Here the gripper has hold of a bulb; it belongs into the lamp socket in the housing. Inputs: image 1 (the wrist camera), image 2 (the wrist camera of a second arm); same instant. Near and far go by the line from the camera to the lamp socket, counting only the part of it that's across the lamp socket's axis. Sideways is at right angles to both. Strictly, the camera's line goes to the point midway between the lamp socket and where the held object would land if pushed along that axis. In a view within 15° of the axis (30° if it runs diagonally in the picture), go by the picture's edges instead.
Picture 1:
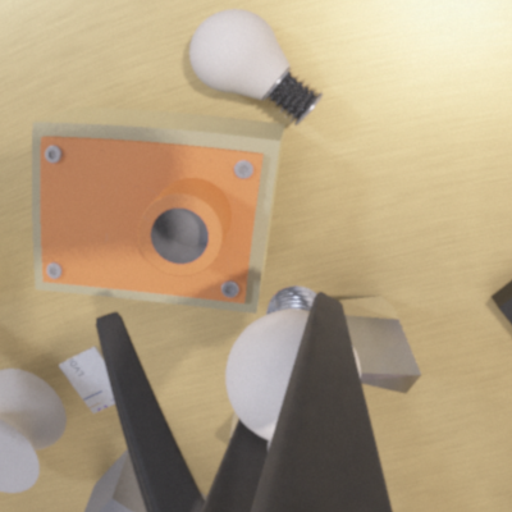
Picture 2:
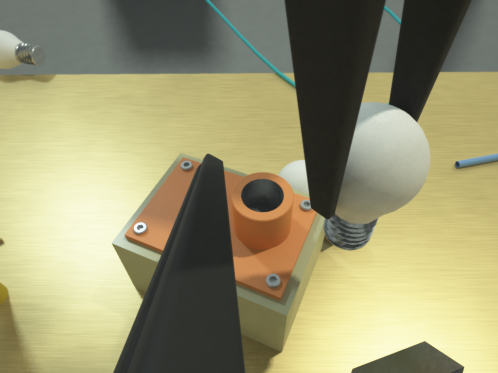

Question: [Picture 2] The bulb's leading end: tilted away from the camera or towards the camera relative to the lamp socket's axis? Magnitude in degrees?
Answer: 0.0 degrees

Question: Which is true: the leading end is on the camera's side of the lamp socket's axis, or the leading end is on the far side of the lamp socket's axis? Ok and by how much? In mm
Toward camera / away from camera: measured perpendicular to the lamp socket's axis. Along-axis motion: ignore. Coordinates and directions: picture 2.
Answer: Camera's side, 22 mm

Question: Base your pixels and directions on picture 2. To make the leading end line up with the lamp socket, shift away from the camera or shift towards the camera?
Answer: Away
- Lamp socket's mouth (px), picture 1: (179, 236)
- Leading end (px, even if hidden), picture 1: (295, 310)
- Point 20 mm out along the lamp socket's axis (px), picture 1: (165, 259)
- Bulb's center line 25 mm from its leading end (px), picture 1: (294, 352)
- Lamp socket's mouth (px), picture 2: (262, 195)
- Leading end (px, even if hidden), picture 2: (346, 231)
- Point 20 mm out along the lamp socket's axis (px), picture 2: (262, 162)
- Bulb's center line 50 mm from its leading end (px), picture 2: (379, 124)
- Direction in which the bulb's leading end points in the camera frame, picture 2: [0.02, 0.64, 0.77]
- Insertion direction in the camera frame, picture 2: [0.02, 0.64, 0.77]
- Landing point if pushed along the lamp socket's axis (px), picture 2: (340, 251)
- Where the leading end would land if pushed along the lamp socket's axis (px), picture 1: (296, 291)
